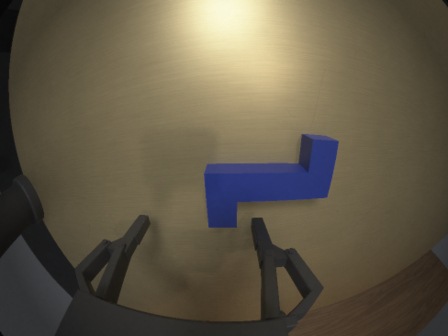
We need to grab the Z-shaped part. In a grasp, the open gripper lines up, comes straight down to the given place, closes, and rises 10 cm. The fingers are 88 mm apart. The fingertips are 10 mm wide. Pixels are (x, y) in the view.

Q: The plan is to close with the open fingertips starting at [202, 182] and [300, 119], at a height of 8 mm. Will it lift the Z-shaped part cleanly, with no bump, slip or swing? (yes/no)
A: no
